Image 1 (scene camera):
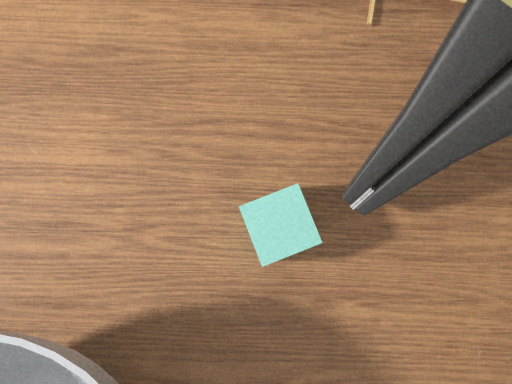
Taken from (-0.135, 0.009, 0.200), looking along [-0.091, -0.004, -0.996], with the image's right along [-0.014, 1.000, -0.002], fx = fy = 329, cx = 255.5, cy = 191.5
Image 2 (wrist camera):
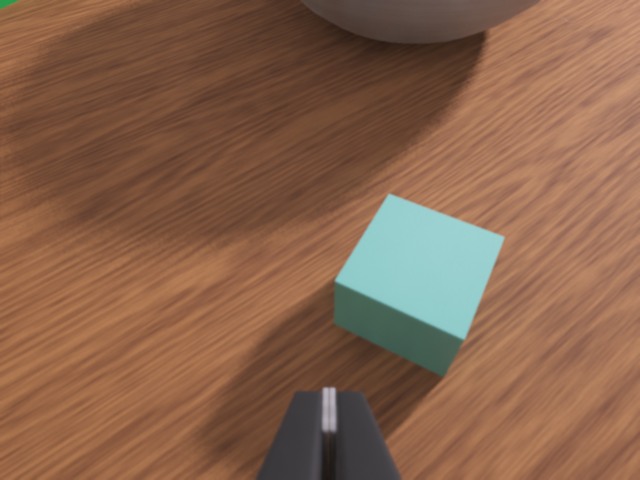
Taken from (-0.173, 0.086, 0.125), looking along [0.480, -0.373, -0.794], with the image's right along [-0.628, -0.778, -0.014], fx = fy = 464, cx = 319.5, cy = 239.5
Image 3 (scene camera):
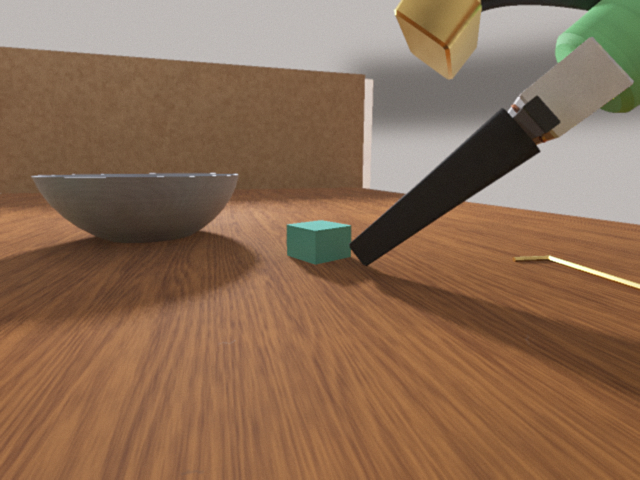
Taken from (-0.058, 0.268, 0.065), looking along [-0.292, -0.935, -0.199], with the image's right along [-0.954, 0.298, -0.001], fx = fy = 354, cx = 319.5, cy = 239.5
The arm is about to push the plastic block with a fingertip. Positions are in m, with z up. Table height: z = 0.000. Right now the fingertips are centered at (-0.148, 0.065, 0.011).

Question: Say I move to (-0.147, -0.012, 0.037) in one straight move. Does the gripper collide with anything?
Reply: Yes.

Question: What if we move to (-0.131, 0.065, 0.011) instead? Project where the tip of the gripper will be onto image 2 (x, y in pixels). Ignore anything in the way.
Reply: (286, 368)
